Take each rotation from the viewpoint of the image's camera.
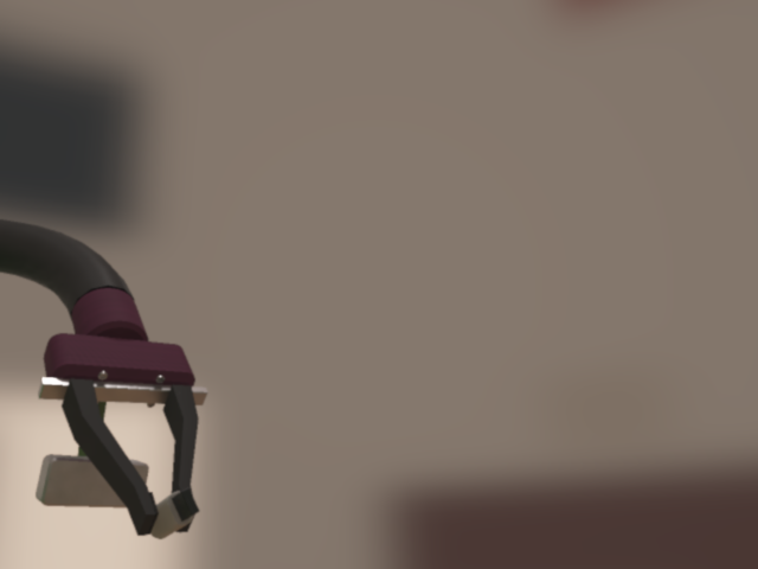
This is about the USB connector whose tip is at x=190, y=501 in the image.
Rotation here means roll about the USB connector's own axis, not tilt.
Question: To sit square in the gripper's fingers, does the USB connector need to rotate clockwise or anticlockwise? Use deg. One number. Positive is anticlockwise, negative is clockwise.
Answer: -22

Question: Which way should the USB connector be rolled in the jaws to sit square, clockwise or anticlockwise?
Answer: Clockwise
